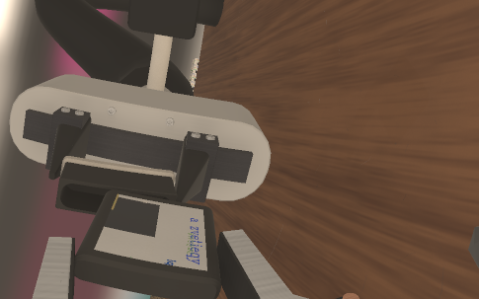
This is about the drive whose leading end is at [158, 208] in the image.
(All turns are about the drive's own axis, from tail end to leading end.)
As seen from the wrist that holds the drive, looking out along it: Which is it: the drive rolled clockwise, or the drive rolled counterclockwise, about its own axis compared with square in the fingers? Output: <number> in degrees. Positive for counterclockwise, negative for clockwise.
-8

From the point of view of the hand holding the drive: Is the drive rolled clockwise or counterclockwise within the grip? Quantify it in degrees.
Clockwise, 8 deg

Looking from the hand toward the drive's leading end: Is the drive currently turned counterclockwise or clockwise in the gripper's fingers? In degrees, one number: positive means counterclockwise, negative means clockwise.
-8

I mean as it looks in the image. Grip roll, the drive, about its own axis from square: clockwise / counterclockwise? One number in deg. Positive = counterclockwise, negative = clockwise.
-8
